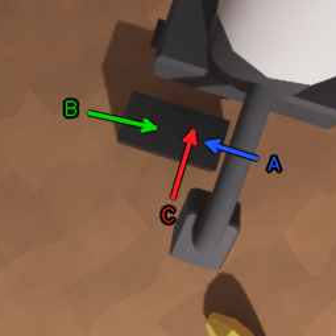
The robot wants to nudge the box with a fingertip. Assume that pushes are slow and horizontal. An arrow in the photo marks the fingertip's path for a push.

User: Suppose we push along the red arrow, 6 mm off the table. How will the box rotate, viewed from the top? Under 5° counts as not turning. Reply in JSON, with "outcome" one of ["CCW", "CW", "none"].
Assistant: {"outcome": "CCW"}
